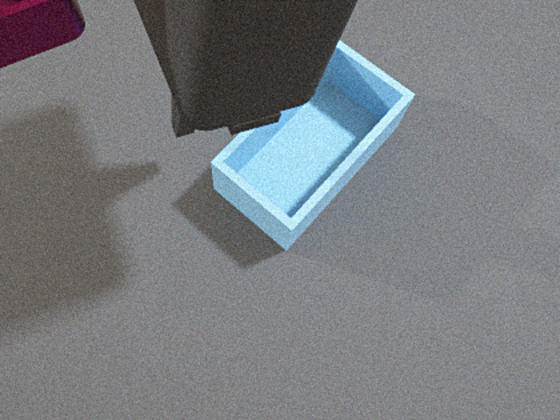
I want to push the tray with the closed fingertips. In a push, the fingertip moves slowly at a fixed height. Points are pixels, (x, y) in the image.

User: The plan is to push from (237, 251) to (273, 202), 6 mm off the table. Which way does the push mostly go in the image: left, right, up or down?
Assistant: up

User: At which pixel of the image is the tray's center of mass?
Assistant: (310, 146)

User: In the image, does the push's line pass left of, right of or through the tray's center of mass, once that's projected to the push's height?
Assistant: Through it

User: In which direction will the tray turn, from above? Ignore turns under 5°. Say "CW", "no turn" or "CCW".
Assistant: no turn
